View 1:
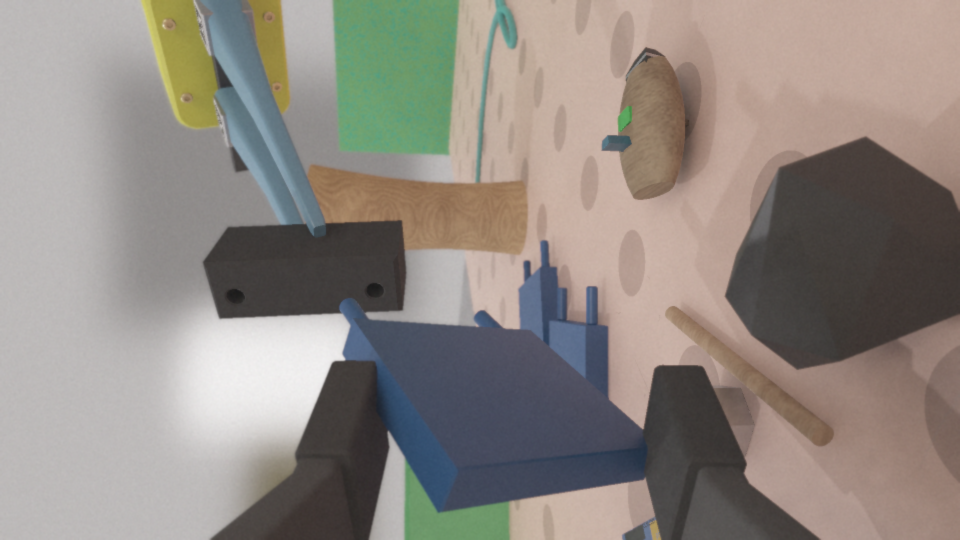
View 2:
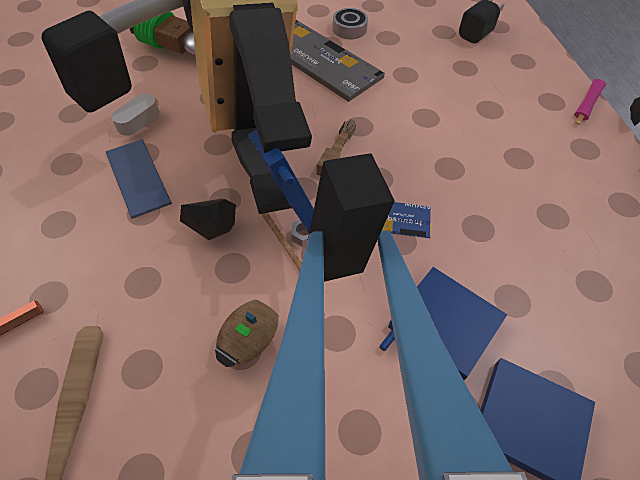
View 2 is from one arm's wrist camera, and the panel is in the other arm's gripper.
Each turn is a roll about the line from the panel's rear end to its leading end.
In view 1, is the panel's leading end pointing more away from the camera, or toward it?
away
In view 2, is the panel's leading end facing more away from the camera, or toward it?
toward
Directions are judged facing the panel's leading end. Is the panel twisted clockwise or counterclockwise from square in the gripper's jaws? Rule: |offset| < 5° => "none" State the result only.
counterclockwise
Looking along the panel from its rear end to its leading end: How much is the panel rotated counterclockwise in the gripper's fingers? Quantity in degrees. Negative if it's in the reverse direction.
-23.5
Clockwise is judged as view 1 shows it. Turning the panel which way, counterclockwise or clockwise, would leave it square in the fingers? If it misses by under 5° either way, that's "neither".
counterclockwise
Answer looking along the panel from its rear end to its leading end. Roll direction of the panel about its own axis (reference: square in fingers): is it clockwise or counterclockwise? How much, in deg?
23.5° clockwise
